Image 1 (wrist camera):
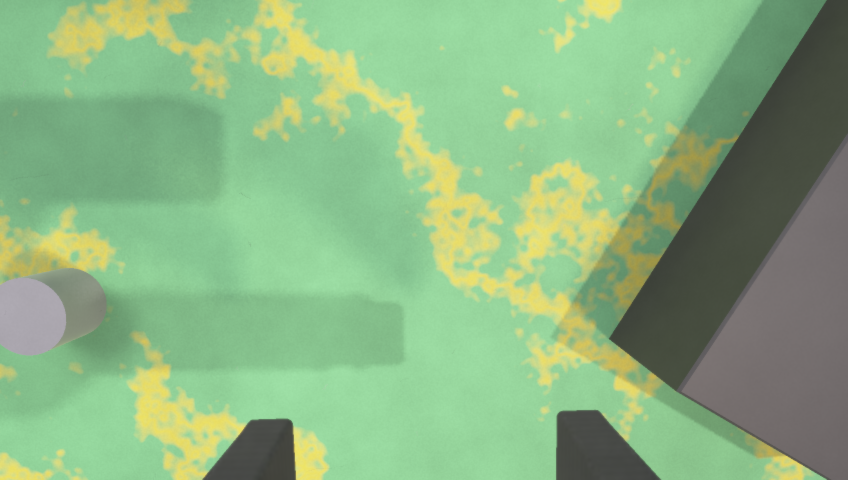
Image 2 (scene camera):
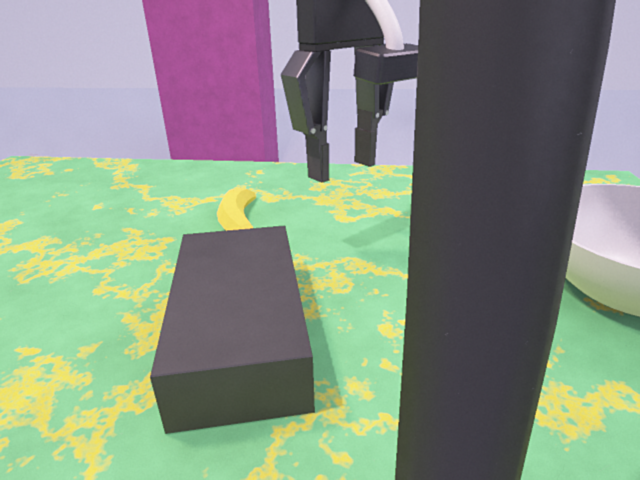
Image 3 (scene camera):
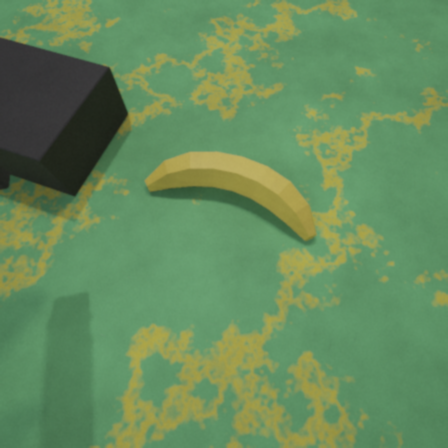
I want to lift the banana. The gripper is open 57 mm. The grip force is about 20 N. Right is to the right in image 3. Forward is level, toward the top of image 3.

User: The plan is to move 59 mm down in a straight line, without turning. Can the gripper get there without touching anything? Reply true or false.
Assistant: true
